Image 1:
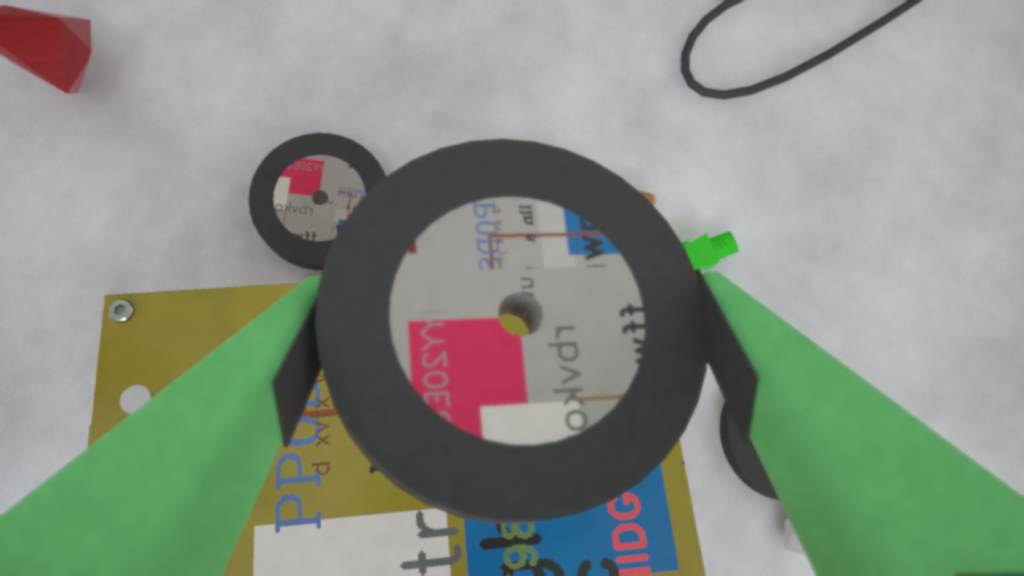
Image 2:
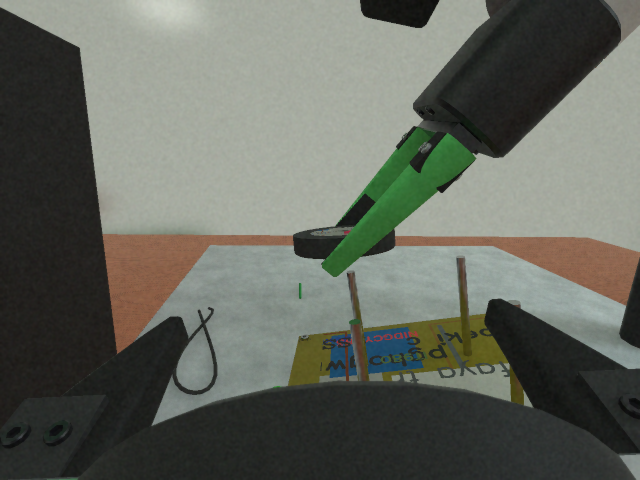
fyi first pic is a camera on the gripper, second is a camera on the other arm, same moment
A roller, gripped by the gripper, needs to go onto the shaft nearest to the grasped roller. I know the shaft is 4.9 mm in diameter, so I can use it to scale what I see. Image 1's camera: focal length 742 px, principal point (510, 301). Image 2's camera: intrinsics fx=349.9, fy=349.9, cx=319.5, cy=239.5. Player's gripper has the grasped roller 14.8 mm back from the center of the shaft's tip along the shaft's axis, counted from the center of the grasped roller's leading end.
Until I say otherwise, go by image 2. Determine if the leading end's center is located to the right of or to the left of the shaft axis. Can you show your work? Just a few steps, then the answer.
Leading end at (344, 248), shaft at (350, 271)
Gap along the axis ≈ 14.8 mm
Pushed straight on, it lands at (348, 273)
Its miss has a component of 2.5 px left
Scale that way ≈ 1.71 px/mm
Offset = 2.5 / 1.71 = 1.5 mm
=> Left
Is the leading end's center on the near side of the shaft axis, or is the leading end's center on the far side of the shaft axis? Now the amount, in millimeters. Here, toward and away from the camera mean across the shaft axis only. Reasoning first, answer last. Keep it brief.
Image 2: leading end at (344, 248), shaft at (350, 271)
Image 1: leading end at (508, 334), shaft at (512, 369)
Let g be the gap along the axis, d the offset away from image 2's camera, and s the offset to the right in image 2
s ≈ -1.5 mm
In image 2 it looks 13.4 mm out along the axis: 0.95 g + 0.33 d = 13.4
In image 1 it looks -2.1 mm across the axis (right is positive): 0.93 d + 0.36 s = -2.1
Solving: g = 14.7 mm, d = -1.7 mm
=> Near side, 1.7 mm
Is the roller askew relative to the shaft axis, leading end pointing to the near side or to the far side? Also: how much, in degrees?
Near side, 5°
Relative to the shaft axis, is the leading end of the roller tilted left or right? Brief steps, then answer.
Leading end at (344, 248)
10 mm back along its center line: (343, 231)
If it were straight, that would be at (341, 232)
The difference has a component of 1.3 px right
At about 1.76 px/mm, that's 1.3 / 1.76 = 0.7 mm
Its tail end leans asin(0.7 / 10) = 4° that way, so its leading end points left
=> Left
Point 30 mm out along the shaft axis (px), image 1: (529, 306)
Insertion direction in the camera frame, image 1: [-0.07, 0.38, 0.92]
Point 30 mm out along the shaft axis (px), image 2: (343, 222)
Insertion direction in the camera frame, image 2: [0.16, 0.96, 0.23]
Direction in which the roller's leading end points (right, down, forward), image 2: [0.09, 0.99, 0.14]
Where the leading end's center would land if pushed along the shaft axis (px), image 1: (502, 362)
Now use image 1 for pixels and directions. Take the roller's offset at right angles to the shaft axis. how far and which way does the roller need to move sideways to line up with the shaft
2.0 mm right
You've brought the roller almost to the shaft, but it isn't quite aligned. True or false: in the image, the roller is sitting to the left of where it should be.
True
